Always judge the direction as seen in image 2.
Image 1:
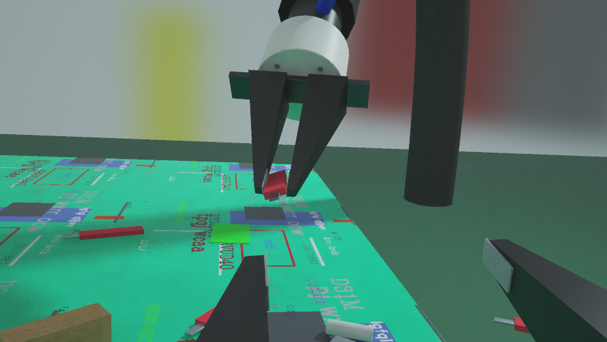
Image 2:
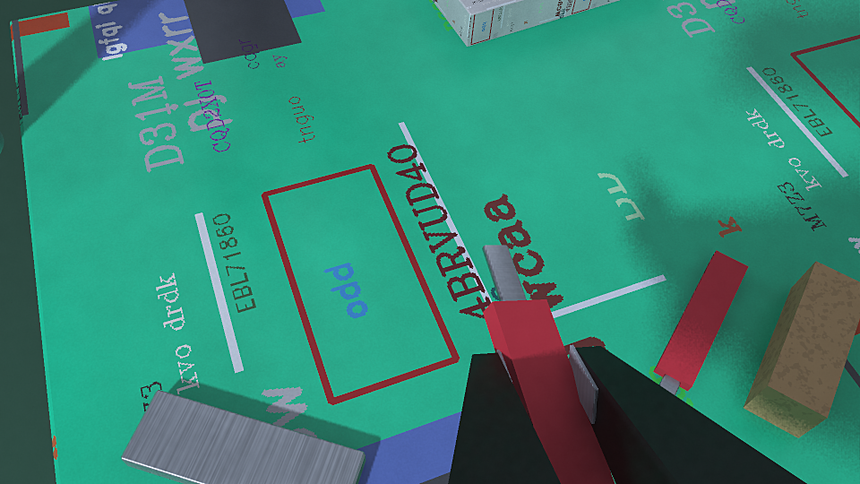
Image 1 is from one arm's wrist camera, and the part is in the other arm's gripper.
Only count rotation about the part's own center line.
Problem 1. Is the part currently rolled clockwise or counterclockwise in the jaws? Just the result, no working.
Clockwise
